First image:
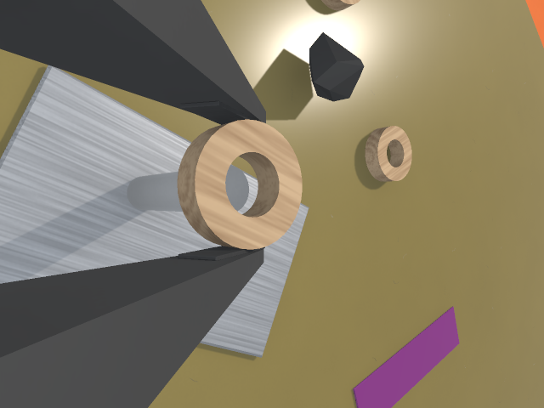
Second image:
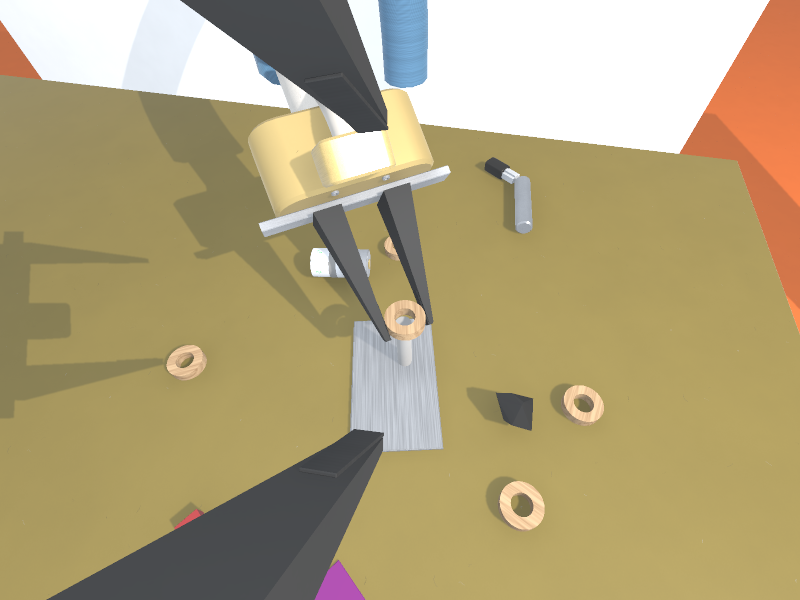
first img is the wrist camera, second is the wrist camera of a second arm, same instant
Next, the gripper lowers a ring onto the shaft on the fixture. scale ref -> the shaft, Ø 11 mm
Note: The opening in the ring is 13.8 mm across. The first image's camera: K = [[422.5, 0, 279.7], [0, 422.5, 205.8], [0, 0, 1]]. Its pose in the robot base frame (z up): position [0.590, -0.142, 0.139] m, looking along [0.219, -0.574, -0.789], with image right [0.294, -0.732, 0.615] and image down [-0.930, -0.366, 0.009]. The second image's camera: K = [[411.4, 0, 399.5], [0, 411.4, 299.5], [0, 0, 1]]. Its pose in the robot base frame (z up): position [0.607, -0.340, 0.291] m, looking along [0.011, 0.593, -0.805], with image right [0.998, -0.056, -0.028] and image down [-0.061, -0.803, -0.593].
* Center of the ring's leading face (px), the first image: (233, 185)
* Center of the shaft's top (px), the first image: (228, 189)
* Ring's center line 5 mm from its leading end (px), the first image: (245, 185)
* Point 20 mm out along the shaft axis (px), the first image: (283, 186)
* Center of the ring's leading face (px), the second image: (405, 323)
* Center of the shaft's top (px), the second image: (403, 322)
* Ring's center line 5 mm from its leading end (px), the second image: (404, 319)
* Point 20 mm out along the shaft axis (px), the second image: (402, 305)
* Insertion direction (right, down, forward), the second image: [0.03, 0.59, 0.80]
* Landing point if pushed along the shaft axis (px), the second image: (405, 323)
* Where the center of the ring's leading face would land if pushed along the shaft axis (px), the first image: (232, 185)
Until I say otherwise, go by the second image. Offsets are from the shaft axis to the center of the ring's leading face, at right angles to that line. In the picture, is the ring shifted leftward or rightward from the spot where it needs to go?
It's shifted rightward.
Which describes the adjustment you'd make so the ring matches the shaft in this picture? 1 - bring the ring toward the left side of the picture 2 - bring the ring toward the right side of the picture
1
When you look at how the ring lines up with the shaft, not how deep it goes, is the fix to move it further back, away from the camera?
Yes
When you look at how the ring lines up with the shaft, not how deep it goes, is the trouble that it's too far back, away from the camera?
No
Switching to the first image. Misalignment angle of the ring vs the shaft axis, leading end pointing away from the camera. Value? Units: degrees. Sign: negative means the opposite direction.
0
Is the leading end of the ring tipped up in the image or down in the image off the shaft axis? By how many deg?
0°
